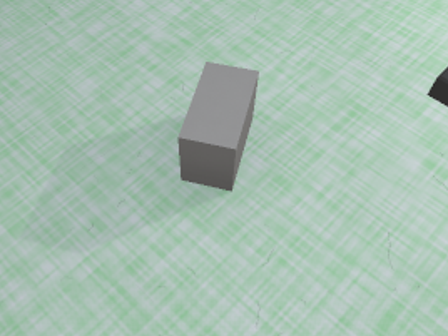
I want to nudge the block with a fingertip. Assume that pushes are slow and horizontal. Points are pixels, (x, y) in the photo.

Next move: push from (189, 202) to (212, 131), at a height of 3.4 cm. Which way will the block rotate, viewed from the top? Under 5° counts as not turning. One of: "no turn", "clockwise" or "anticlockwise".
no turn
